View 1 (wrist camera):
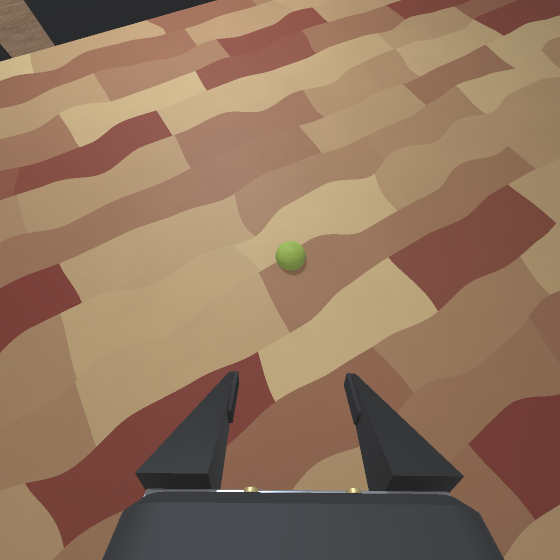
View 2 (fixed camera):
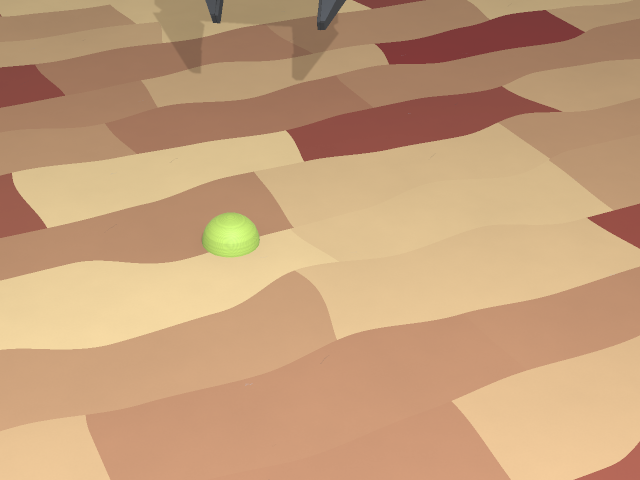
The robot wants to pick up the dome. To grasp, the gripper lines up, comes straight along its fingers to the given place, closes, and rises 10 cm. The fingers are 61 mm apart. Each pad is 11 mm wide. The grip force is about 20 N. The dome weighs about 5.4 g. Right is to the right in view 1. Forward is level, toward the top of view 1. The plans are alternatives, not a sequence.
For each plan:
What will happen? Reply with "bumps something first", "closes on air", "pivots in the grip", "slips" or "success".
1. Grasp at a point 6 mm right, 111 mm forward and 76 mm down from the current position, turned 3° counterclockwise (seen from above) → slips
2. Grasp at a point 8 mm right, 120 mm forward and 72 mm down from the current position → slips
